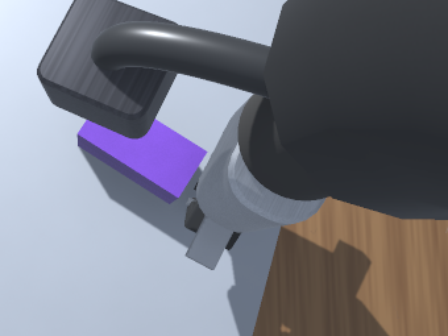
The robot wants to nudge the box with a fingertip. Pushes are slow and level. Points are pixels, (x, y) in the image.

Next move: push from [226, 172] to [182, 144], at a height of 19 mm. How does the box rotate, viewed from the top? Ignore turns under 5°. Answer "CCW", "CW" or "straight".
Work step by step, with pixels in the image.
In the image, it goes mostly left.
The center of mass is at [139, 148].
The push's line passes above the center of mass.
Pushing left, above the center of mass, turns it counterclockwise.
Answer: CCW
